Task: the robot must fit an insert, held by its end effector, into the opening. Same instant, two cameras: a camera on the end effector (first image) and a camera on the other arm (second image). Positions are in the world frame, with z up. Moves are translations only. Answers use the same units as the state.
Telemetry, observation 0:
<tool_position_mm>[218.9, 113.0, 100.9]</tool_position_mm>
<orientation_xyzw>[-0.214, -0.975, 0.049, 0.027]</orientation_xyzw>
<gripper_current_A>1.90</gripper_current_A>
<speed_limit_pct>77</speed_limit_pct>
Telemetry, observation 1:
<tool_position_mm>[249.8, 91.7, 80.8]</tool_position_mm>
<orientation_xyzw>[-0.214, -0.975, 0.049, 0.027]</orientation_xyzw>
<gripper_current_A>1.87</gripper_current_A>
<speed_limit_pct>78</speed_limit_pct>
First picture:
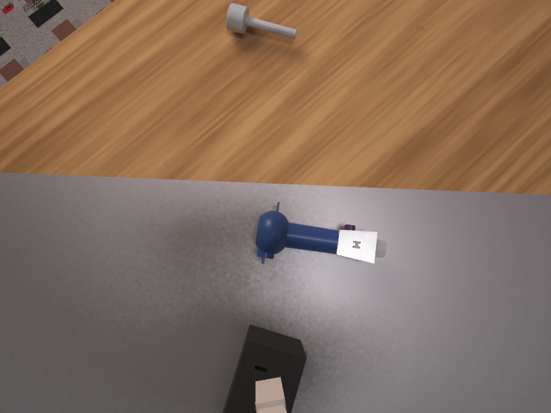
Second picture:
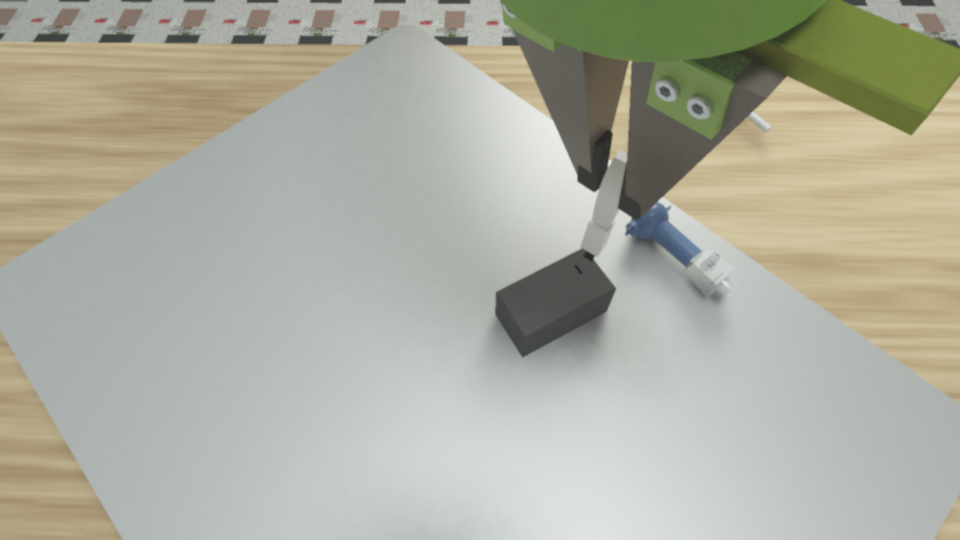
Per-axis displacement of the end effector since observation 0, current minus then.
[30.9, -21.3, -20.1]
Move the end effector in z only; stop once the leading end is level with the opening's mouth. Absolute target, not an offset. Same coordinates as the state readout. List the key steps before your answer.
Now at [249.8, 91.7, 80.8]
Move by [0.0, 0.0, -11.9]
x: 249.8 + 0.0 = 249.8
y: 91.7 + 0.0 = 91.7
z: 80.8 - 11.9 = 68.9
Final answer: [249.8, 91.7, 68.9]
